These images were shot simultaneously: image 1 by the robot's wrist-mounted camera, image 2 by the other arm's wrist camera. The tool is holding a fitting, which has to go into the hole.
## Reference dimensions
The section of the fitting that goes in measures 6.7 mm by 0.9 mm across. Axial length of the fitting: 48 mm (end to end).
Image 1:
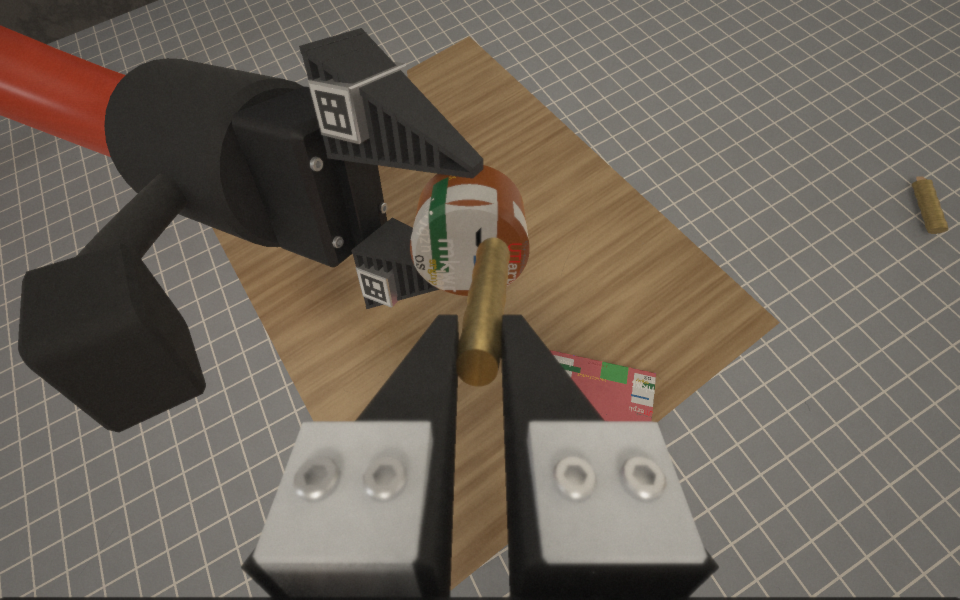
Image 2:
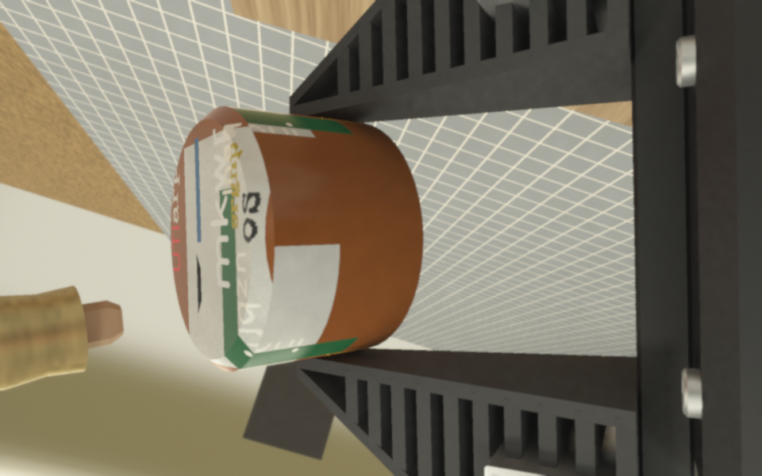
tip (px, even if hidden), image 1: (494, 245)
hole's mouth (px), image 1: (478, 239)
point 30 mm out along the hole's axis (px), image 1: (478, 304)
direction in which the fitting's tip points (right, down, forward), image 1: [0.10, -0.63, 0.77]
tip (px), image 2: (122, 320)
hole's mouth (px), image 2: (199, 284)
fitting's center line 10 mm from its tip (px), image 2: (46, 334)
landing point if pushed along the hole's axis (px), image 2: (190, 313)
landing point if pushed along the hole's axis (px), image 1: (493, 226)
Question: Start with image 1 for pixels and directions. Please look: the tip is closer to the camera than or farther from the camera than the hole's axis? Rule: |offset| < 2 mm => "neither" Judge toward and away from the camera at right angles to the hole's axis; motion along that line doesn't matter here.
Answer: closer
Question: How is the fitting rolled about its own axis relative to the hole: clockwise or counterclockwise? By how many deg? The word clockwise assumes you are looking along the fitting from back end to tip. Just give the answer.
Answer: 3° clockwise
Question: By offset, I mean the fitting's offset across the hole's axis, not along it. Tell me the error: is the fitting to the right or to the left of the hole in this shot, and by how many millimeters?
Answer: To the right, 4.9 millimeters
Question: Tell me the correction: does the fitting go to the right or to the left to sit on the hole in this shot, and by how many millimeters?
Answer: To the left, 4.9 millimeters
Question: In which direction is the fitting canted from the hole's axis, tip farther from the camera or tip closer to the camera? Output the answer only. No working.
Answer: farther
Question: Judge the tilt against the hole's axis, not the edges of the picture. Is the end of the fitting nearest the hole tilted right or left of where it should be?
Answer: right
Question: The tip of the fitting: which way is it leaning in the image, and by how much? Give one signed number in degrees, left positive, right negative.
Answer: -6°
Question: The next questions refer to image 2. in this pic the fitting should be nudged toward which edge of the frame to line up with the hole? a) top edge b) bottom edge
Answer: a
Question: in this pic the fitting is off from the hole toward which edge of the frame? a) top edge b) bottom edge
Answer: b
